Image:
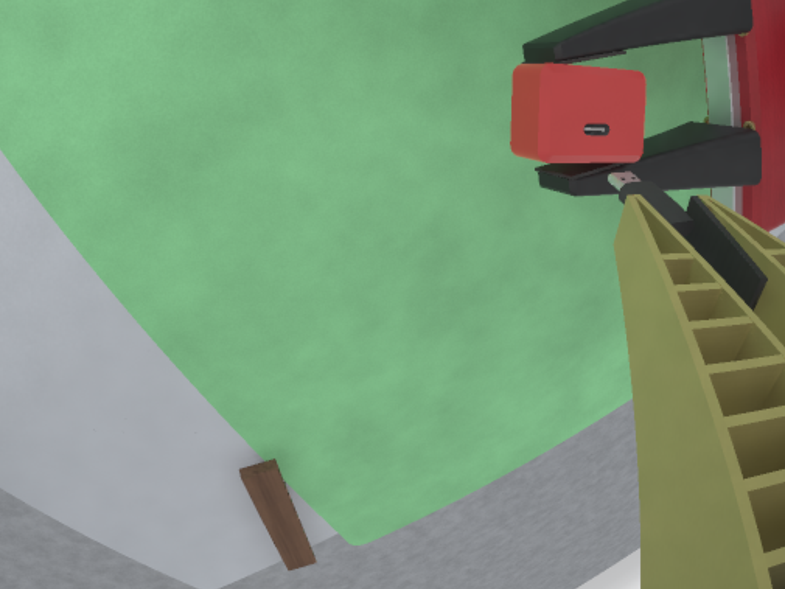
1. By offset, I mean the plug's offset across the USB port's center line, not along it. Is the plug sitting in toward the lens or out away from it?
out
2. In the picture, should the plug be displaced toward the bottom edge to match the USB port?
No
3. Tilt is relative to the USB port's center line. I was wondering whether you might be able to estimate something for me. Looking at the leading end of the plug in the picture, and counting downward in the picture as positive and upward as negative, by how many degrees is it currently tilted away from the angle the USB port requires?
-20.7°
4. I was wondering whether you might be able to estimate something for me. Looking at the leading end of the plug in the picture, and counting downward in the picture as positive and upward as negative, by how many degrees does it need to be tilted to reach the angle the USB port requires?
+20.7°
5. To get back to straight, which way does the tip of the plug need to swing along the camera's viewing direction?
Away from the camera
